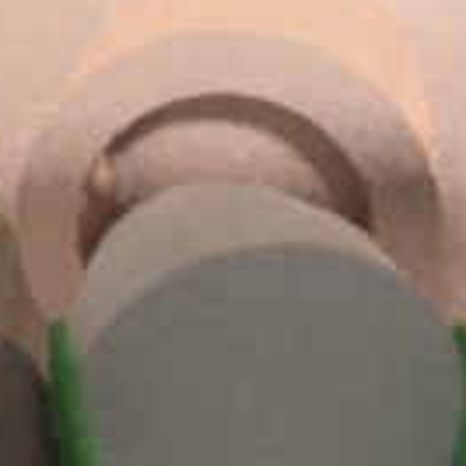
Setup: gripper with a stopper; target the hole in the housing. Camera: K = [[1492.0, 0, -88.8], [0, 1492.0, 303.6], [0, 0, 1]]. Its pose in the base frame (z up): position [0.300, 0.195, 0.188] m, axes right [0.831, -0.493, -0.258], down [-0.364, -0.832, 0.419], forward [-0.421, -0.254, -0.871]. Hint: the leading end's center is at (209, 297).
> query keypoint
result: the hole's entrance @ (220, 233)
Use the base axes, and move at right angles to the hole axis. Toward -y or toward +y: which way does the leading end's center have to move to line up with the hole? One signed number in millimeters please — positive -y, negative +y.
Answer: 0.7
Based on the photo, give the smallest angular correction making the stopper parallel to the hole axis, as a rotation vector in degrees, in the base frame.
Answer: [-9, -13, 0]
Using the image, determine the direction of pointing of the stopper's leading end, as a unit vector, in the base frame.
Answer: [-0.22, 0.15, -0.96]
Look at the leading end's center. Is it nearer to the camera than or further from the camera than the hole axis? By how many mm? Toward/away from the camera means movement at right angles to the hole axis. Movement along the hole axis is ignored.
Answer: nearer, 1.0 mm
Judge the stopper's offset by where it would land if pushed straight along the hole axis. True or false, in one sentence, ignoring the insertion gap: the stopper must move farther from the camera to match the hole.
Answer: True, it must move farther from the camera.
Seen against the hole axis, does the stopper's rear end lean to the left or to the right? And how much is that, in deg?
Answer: right, 16°
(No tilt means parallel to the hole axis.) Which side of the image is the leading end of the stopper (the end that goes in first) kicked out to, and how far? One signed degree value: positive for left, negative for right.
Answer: 16°
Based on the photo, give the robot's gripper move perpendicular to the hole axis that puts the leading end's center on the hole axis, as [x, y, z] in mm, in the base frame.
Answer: [-0.7, -0.7, 0.0]
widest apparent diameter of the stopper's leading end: 258 px
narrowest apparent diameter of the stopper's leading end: 222 px
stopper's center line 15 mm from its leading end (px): (244, 379)
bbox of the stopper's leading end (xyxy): [83, 180, 336, 406]
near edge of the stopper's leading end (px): (233, 180)
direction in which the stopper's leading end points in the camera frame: [-0.01, -0.45, 0.90]
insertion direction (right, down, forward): [0.26, -0.42, 0.87]
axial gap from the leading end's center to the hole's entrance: 17.6 mm
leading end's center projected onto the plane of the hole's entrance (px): (224, 225)
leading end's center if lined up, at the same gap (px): (205, 307)
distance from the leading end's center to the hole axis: 1.0 mm
